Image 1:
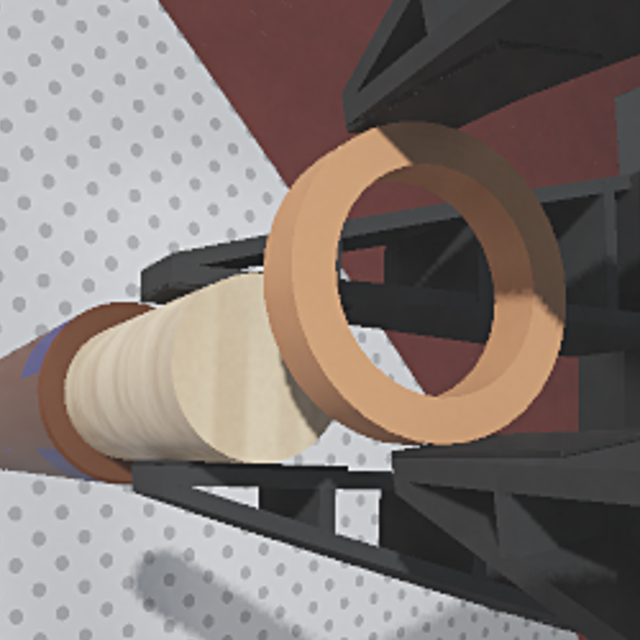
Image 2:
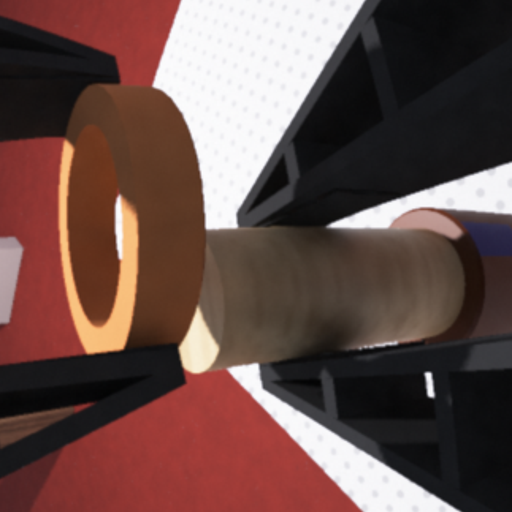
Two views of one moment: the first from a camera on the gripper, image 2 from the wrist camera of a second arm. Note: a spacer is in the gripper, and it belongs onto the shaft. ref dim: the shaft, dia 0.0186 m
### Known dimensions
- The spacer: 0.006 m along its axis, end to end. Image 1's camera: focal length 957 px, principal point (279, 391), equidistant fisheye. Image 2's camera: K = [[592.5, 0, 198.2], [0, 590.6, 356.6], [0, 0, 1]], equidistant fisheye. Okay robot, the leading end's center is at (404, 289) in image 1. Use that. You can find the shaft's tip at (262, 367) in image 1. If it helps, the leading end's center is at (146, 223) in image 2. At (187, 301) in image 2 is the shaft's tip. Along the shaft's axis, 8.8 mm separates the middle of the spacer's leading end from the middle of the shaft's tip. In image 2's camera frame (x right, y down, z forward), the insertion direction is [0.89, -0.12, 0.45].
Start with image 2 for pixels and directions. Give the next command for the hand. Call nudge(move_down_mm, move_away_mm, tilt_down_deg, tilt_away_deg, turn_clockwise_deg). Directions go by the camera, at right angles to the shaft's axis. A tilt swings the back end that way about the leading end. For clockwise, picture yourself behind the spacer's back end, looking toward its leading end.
nudge(9.4, 9.0, 0, -2, 0)
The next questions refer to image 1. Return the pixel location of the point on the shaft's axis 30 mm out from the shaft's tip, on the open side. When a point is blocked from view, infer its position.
(442, 333)
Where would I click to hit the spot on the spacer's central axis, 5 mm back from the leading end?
(433, 281)
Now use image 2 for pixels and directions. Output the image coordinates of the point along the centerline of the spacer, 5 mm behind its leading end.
(101, 225)
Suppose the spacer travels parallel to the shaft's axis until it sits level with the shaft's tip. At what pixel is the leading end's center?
(218, 222)
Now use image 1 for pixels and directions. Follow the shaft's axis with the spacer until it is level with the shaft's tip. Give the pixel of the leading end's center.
(358, 302)
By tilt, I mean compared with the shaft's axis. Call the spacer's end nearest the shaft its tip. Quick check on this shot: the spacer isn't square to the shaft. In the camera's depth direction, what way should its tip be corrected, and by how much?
Toward the camera, 2°
